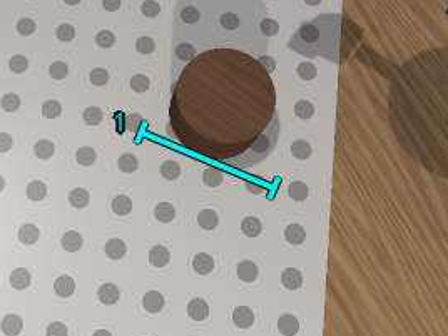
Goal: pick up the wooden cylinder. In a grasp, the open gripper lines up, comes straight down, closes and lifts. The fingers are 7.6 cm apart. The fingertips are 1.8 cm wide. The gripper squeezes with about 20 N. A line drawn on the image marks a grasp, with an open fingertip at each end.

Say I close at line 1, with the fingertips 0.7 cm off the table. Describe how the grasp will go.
It slips out as the fingers close.
